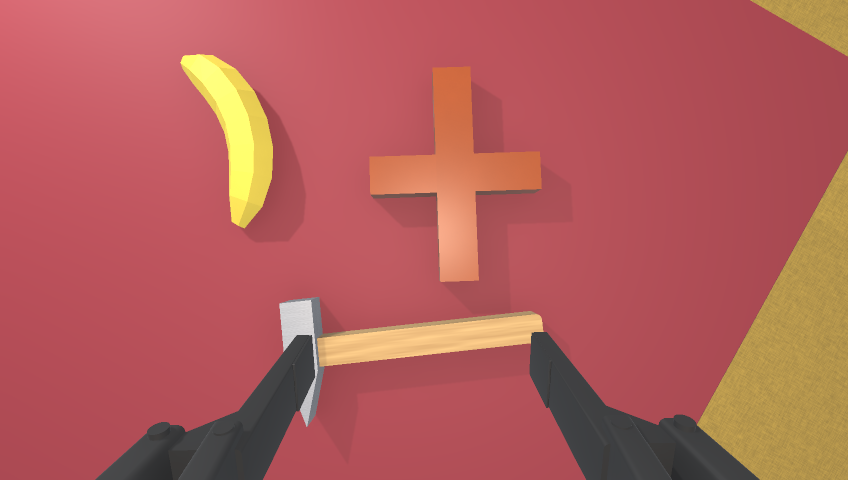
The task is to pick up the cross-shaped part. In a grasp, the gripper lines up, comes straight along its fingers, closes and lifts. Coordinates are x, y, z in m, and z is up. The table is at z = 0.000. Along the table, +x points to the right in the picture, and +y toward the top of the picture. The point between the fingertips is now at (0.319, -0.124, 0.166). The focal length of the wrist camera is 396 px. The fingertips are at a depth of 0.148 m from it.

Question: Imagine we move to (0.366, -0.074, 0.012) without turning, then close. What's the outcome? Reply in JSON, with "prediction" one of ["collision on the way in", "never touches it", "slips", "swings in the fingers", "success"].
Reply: {"prediction": "success"}

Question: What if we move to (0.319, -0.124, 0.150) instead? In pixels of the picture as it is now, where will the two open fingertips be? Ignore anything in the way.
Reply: (324, 346) and (519, 343)

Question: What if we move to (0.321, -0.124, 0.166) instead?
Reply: (320, 356) and (536, 353)

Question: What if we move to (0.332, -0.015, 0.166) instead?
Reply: (352, 71) and (562, 69)

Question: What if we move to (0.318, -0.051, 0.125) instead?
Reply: (338, 182) and (504, 181)
